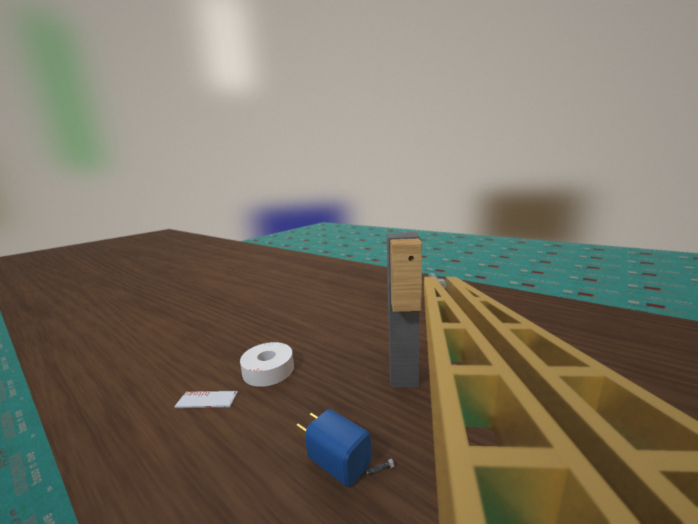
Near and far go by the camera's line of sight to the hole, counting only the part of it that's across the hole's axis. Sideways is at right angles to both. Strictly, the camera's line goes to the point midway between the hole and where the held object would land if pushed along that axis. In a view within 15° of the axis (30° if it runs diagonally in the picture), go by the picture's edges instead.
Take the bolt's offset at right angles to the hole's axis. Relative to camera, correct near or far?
Far
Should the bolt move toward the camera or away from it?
away
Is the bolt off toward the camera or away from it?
toward
